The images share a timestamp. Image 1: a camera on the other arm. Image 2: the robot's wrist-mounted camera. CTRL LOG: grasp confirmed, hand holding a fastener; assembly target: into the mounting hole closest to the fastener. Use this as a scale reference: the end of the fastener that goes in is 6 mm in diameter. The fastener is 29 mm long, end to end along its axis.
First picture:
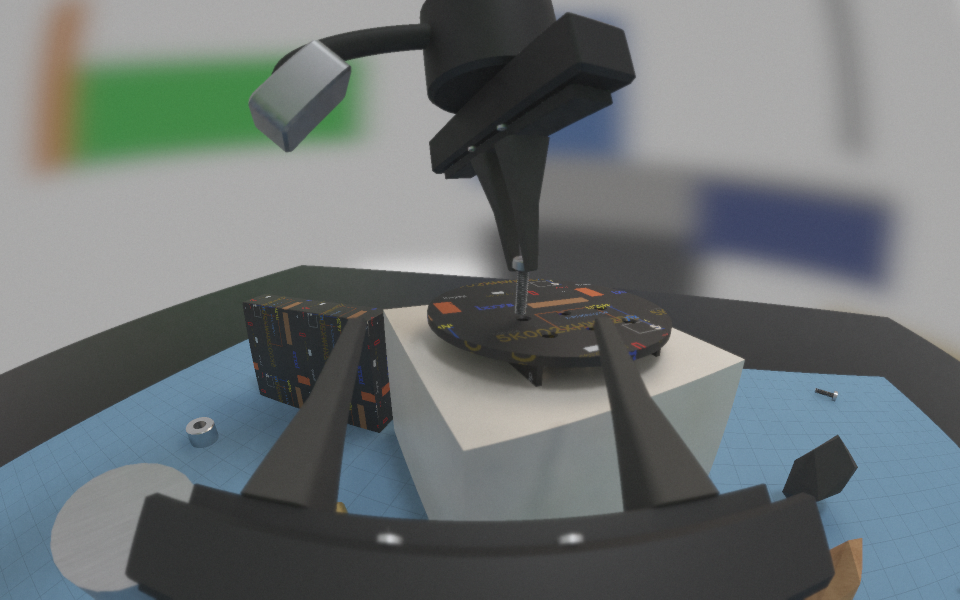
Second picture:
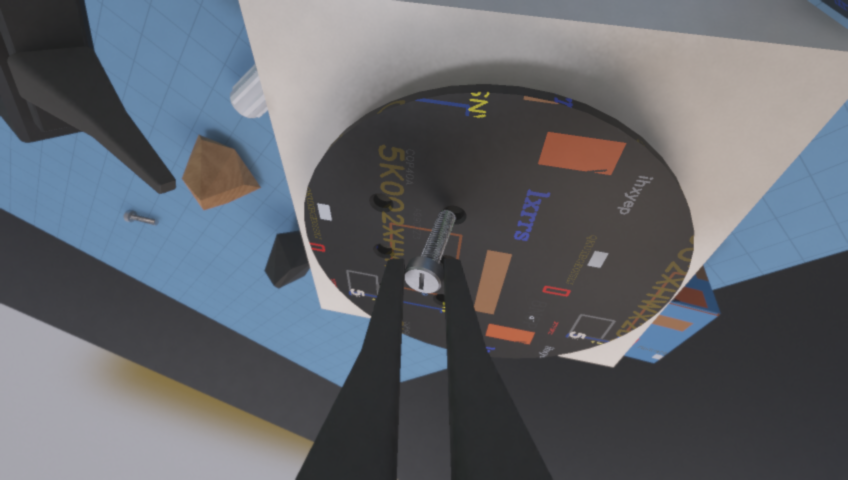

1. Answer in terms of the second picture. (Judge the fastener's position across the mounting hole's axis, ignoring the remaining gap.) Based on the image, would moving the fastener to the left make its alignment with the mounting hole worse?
Yes
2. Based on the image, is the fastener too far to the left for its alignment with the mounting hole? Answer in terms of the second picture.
Yes
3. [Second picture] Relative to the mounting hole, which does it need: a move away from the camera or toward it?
away
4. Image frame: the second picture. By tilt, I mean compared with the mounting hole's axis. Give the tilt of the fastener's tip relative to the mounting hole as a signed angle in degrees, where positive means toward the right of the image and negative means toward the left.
+5.7°
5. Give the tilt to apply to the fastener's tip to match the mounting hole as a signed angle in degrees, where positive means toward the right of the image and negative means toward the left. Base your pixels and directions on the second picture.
-5.7°
